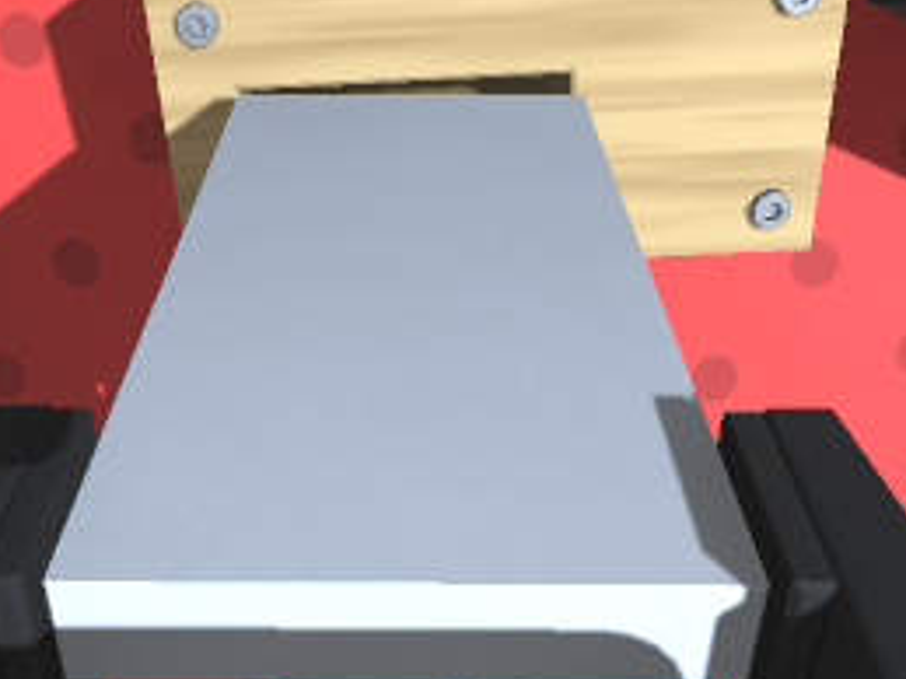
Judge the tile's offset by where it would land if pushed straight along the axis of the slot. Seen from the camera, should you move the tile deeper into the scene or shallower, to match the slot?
Deeper
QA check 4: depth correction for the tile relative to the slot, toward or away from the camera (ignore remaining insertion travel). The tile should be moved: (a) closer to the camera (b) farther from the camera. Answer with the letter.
b
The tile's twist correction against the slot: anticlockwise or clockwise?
The twist correction is anticlockwise.
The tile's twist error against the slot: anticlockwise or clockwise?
The twist error is clockwise.
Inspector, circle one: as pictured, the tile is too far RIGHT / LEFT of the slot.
Right
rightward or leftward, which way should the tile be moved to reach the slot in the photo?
leftward
